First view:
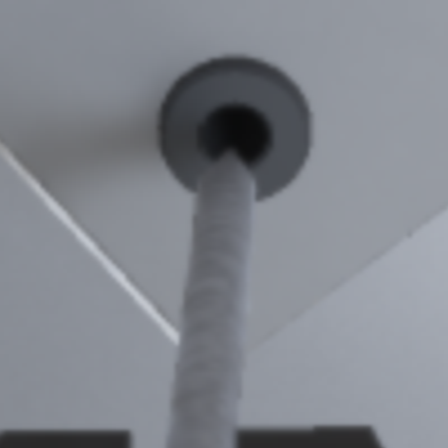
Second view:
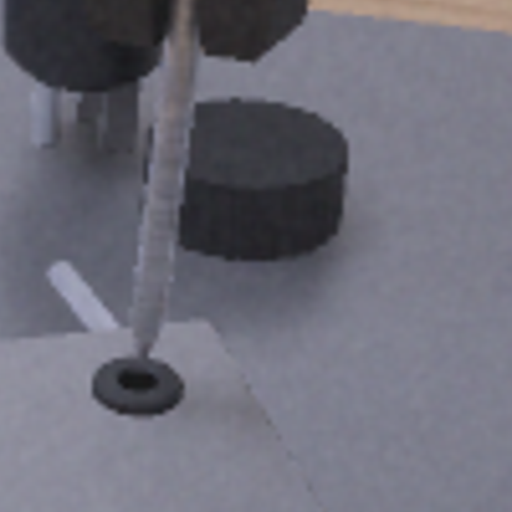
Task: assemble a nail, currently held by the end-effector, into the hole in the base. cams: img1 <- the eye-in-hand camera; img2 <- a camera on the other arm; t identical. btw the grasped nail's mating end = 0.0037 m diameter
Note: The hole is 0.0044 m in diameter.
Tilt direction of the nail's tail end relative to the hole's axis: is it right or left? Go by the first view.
left
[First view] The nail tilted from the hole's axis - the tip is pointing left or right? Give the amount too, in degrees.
right, 3 degrees
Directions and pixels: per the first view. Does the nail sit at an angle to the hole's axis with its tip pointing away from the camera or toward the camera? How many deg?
toward, 1 degree
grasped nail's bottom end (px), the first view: (230, 152)
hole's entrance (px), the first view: (235, 137)
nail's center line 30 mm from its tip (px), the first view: (206, 395)
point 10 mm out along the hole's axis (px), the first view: (236, 205)
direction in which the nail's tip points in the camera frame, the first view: [0.08, -0.32, 0.94]
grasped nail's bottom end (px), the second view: (142, 362)
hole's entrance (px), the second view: (138, 378)
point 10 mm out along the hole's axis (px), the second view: (143, 300)
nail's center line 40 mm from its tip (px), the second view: (185, 27)
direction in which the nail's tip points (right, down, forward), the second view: [-0.02, 0.86, 0.51]
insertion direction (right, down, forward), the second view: [0.03, 0.87, 0.50]
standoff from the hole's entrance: 2.2 mm
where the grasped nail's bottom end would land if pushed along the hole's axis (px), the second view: (140, 379)
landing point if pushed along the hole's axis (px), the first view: (230, 138)
